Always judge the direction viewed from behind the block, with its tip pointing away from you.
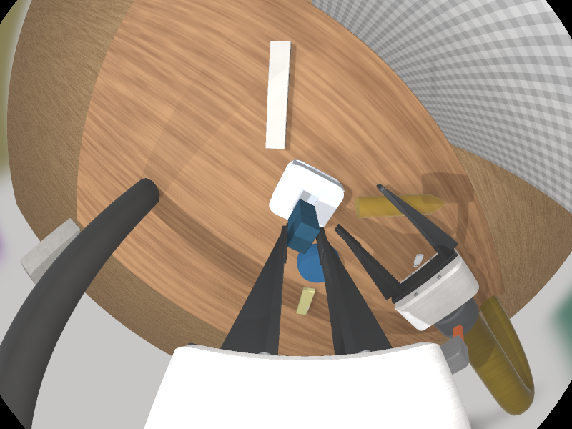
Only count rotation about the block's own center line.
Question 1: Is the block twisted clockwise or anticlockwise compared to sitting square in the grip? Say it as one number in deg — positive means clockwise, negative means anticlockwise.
26

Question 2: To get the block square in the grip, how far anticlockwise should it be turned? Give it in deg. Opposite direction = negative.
26
